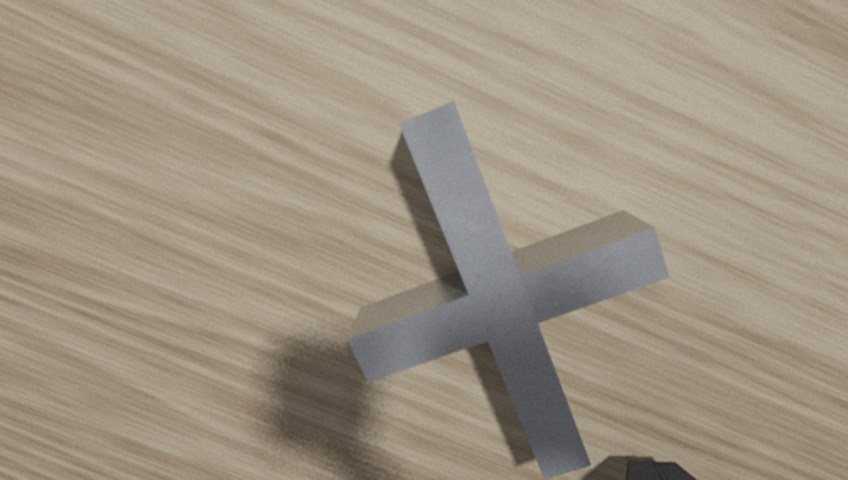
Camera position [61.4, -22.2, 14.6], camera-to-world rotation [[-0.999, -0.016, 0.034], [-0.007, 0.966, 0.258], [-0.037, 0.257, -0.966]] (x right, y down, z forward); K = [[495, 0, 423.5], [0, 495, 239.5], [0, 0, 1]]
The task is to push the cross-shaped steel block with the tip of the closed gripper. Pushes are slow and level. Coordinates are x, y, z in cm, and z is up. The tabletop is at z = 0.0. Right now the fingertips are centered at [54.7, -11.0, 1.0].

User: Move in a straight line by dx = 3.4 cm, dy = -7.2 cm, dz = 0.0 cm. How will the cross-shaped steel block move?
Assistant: It slides, and turns counterclockwise by about 20° (seen from above).

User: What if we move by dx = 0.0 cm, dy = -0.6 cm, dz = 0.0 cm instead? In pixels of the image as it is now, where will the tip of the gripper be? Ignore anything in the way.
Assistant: [651, 456]
